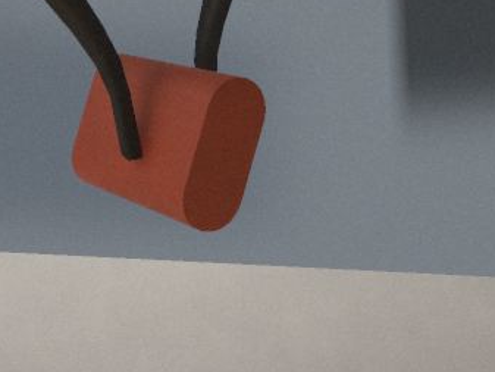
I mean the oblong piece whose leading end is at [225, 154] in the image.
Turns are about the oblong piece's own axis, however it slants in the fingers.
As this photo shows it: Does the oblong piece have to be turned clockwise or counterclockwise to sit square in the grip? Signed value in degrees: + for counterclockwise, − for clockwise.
18
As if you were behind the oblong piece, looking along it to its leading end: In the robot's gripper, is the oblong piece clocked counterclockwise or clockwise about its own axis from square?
counterclockwise
